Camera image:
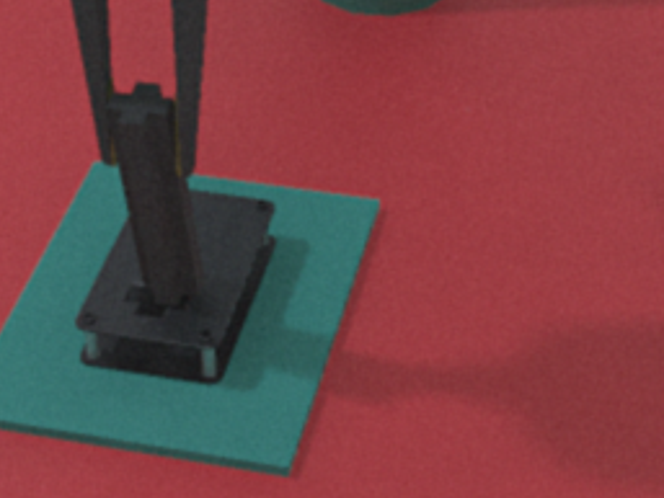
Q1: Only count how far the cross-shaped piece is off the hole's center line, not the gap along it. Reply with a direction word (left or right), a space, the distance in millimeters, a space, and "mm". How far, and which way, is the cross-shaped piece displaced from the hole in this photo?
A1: right 7 mm
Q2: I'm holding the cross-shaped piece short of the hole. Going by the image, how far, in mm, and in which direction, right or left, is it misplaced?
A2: 7 mm, right
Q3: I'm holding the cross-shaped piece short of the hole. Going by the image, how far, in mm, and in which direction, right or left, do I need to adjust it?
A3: 7 mm, left
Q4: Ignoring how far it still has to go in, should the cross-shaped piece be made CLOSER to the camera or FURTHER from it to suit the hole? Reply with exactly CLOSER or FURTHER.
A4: CLOSER
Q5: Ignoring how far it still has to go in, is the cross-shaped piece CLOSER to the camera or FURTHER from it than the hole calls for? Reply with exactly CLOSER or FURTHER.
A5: FURTHER
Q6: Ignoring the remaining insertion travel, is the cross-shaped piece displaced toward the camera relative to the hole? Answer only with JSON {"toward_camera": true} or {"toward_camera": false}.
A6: {"toward_camera": false}
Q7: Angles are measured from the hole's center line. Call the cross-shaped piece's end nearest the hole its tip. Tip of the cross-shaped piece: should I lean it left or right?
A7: Left.
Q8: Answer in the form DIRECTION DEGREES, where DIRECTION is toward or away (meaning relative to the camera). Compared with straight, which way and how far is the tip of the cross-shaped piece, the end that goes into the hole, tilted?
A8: away 5.8
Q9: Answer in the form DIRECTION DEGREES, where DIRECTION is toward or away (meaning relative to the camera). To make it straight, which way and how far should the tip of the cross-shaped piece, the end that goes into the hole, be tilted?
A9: toward 5.8
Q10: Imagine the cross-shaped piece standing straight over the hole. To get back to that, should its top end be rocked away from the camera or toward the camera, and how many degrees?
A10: Away from the camera, 5.8 degrees.
